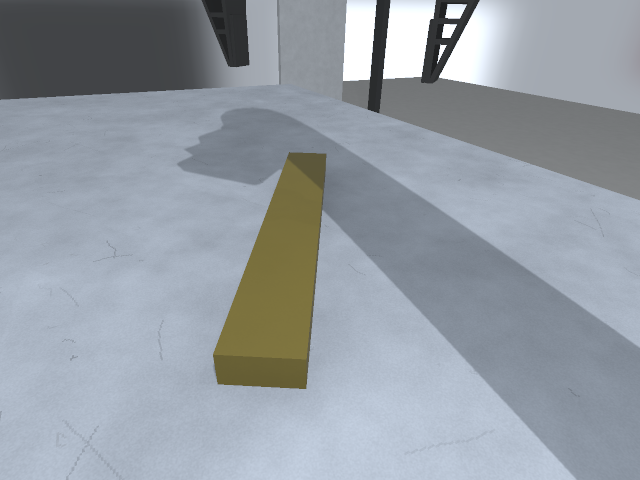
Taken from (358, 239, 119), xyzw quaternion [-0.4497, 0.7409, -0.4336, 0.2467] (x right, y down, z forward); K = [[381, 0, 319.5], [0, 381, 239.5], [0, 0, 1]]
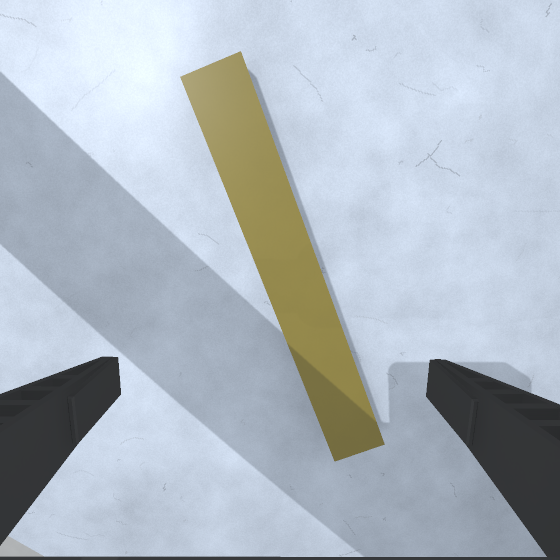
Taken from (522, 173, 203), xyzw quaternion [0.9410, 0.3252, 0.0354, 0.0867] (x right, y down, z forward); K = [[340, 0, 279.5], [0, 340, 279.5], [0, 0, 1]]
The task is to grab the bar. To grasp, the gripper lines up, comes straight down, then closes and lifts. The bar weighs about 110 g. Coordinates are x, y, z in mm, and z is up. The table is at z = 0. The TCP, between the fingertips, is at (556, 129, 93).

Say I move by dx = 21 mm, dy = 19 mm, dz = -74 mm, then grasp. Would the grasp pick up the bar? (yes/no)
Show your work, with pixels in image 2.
Open fingertips: (230, 311) and (420, 313)
Their height above the table: 19 mm
Way in: clear.
Between the pads: nothing. They close 4 mm short of it.
Answer: no
